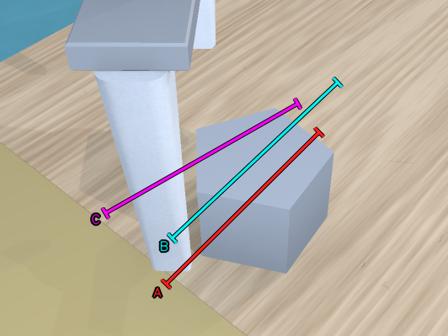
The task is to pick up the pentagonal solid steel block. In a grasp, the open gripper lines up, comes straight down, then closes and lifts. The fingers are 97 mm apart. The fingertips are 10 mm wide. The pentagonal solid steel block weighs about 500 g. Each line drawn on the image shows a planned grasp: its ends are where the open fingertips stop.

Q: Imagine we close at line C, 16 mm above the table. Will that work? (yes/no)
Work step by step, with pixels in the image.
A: Open fingertips: (105, 213) and (297, 103)
Way in: clear.
The fingers overlap it by 19 mm from their tips.
They meet a corner or a slope.
That's too steep for friction to hold.
Answer: no
